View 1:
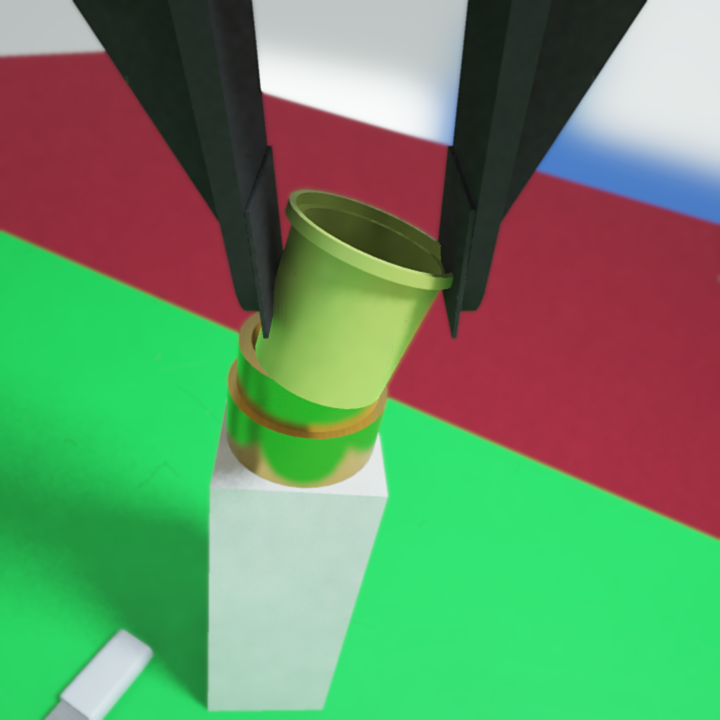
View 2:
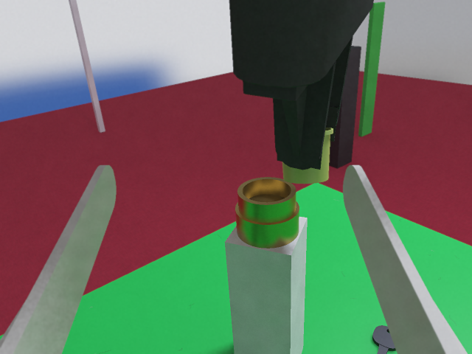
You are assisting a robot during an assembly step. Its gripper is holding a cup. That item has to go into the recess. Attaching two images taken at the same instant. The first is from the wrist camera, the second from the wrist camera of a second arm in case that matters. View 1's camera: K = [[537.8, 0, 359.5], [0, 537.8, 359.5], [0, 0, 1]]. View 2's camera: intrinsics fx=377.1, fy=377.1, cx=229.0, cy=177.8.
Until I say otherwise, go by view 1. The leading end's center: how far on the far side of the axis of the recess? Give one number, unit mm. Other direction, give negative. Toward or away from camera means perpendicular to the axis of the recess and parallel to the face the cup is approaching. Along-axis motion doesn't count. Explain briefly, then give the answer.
View 1: leading end at [320, 365], recess at [315, 341]
View 2: leading end at [305, 178], recess at [266, 190]
Let g be the gap along the axis, d the offset away from view 1's camera, and s the offset to the right in view 1
s ≈ 1.7 mm
In view 1 it looks -4.0 mm out along the axis: 0.82 g + 0.57 d = -4.0
In view 2 it looks 21.3 mm across the axis (right is positive): -0.91 d + 0.41 s = 21.3
Solving: g = 10.9 mm, d = -22.6 mm
Final answer: -22.6
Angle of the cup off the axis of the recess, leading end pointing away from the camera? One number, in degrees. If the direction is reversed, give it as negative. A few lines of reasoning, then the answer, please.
If it were straight, the cup would be seen about 53° from end-on
It's seen about 60° from end-on
Its rear end leans 60 - 53 = 7° away from the camera, so its leading end points towards the camera
Final answer: -7
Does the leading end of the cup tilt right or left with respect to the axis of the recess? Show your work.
Leading end at [320, 365]
20 mm back along its center line: [362, 266]
If it were straight, that would be at [336, 265]
The difference has a component of 26.5 px right
At about 6.25 px/mm, that's 26.5 / 6.25 = 4.2 mm
Its rear end leans asin(4.2 / 20) = 12° that way, so its leading end points left
Final answer: Left
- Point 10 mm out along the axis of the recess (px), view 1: [320, 303]
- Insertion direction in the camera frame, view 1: [-0.17, 0.79, 0.58]
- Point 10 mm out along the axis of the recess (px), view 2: [266, 174]
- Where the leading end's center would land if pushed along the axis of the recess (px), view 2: [305, 195]
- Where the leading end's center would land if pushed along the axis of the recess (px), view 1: [313, 409]
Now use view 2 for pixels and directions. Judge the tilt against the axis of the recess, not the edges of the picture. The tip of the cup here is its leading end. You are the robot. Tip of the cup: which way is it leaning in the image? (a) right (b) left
a
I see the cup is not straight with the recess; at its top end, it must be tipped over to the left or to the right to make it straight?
It must be tipped to the right.
